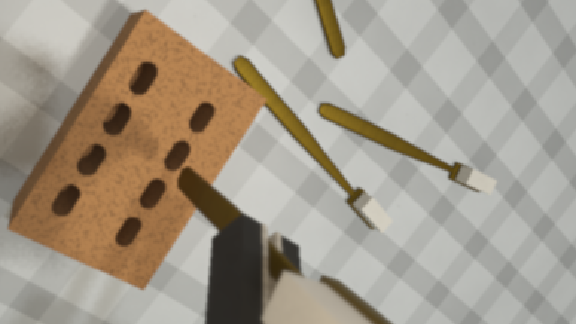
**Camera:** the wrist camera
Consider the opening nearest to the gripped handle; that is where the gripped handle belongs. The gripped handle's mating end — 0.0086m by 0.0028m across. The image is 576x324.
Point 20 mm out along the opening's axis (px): (189, 167)
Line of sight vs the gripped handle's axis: 20°

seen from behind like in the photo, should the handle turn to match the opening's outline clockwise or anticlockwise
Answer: clockwise

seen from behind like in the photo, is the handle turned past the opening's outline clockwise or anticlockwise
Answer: anticlockwise
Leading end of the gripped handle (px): (181, 175)

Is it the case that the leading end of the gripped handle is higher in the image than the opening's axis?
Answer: No
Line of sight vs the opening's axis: 18°

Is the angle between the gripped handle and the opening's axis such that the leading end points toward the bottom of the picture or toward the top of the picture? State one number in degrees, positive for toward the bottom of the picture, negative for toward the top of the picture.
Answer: 0
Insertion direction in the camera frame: [-0.36, -0.28, 0.89]
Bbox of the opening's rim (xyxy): [163, 140, 190, 171]

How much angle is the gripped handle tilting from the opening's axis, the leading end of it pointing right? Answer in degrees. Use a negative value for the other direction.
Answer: -1
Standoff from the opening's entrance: 23.3 mm
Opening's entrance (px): (177, 155)
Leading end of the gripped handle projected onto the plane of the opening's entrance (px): (167, 160)
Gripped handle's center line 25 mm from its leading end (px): (201, 194)

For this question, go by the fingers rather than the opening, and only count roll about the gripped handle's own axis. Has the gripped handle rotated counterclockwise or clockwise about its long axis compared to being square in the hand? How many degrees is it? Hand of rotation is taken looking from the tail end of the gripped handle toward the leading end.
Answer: 9° counterclockwise
